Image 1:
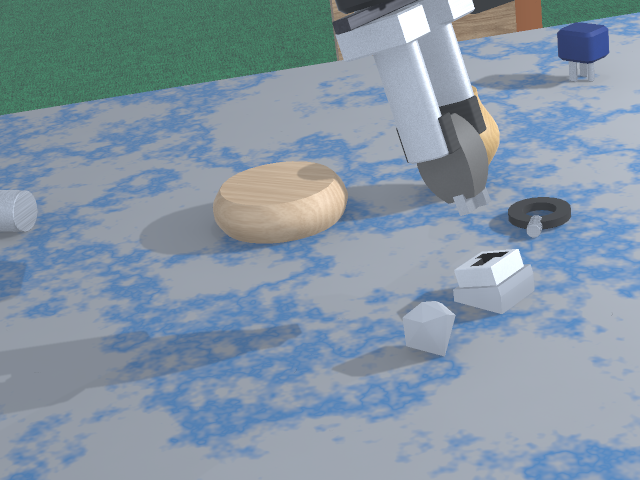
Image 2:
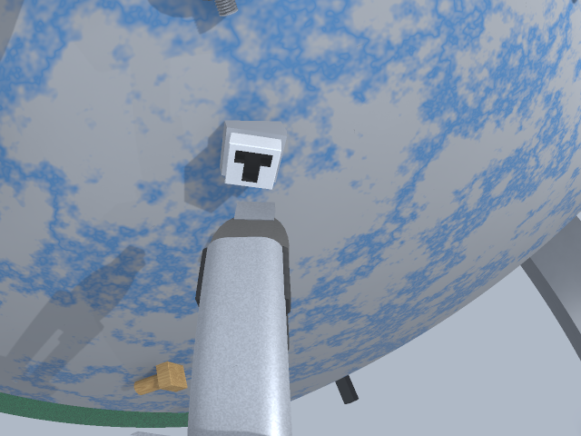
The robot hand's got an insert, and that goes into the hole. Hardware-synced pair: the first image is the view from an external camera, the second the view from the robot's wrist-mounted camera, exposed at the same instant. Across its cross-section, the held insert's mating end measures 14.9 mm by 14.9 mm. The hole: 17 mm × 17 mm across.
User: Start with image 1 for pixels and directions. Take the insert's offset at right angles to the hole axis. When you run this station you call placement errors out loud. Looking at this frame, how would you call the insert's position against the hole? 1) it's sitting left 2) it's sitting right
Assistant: 2

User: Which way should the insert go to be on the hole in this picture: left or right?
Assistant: left

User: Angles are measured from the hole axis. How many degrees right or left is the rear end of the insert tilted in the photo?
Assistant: 3.2° left.

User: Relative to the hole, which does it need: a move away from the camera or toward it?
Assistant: away

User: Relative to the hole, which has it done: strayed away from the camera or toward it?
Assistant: toward

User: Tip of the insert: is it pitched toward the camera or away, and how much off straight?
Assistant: Toward, 2.0°

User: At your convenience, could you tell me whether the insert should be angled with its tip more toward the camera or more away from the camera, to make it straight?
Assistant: Away
